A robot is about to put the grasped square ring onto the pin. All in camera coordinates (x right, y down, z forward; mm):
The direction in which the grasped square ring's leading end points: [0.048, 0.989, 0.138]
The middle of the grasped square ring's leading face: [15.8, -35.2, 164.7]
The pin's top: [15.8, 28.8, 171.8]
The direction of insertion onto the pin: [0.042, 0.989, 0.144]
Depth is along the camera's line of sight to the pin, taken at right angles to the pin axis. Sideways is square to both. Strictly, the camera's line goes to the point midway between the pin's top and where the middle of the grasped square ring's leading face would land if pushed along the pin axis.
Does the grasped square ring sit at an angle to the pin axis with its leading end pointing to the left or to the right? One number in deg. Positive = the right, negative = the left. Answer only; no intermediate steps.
0

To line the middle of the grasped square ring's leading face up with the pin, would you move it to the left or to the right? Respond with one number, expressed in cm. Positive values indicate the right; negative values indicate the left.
-0.25

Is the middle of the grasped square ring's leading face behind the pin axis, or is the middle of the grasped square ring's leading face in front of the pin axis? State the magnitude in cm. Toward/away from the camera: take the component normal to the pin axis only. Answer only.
Behind, 0.24 cm
